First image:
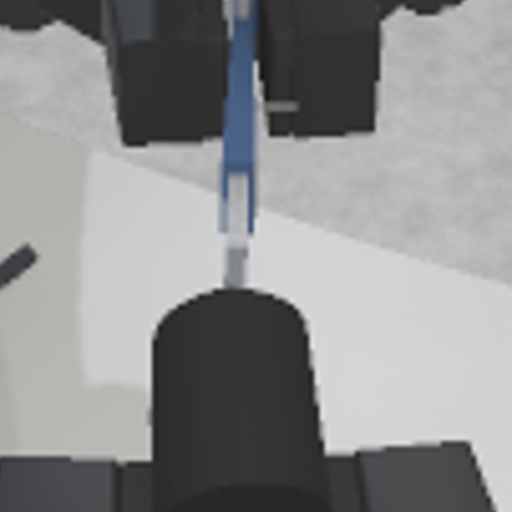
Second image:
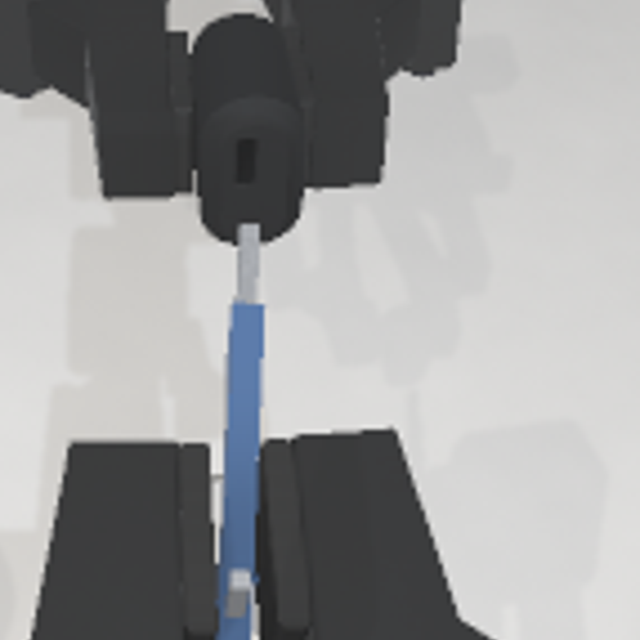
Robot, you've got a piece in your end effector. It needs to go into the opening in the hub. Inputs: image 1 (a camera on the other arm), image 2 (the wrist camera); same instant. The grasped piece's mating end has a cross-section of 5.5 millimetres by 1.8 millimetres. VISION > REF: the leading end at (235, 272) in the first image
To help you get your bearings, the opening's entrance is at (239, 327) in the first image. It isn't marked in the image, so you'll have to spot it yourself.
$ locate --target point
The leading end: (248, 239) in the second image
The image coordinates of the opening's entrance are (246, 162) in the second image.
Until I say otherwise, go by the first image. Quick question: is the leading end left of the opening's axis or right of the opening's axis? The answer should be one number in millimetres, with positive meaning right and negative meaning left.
+0.1

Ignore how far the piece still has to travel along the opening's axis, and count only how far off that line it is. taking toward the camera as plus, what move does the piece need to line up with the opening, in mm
+3.2 mm

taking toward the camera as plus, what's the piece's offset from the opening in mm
-3.2 mm

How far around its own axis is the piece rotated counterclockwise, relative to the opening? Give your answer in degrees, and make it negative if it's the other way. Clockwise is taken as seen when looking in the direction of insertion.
-2

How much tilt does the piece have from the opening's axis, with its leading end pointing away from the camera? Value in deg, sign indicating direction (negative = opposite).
-10

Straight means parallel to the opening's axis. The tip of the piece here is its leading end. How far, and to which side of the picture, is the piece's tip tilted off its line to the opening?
5° to the left

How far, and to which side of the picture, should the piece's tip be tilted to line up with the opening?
5° to the right

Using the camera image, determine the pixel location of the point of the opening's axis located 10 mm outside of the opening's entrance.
(230, 234)

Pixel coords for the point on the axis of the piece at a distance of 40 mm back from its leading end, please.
(242, 42)

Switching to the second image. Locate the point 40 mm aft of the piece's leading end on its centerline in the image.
(232, 622)

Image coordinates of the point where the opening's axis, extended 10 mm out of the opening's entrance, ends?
(255, 225)

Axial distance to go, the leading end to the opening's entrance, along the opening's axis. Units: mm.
8.5 mm

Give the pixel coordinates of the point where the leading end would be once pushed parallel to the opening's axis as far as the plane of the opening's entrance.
(241, 185)

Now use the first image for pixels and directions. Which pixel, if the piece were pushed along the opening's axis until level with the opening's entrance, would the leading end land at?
(243, 352)
